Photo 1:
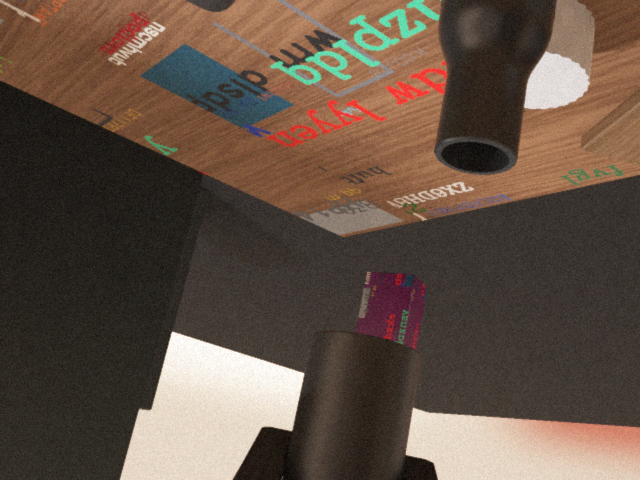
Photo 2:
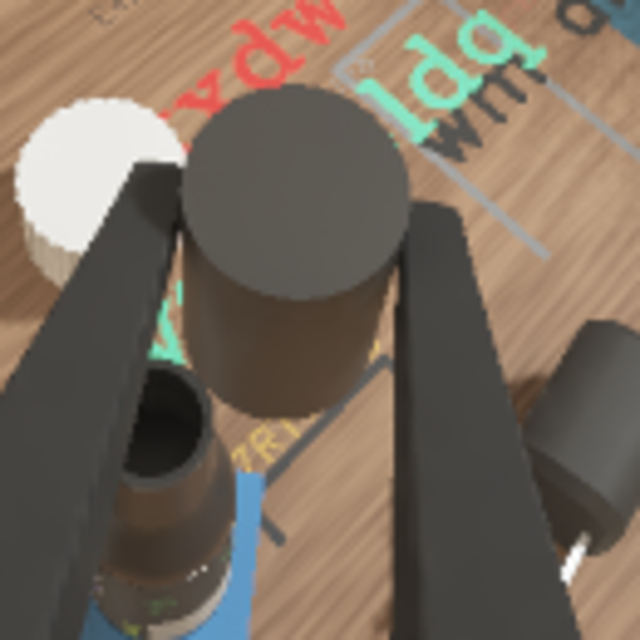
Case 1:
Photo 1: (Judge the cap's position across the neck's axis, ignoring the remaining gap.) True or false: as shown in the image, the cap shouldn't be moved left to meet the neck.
True
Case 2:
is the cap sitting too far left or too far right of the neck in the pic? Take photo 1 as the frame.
too far left
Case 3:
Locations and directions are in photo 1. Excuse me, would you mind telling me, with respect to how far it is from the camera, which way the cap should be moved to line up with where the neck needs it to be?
Farther from the camera
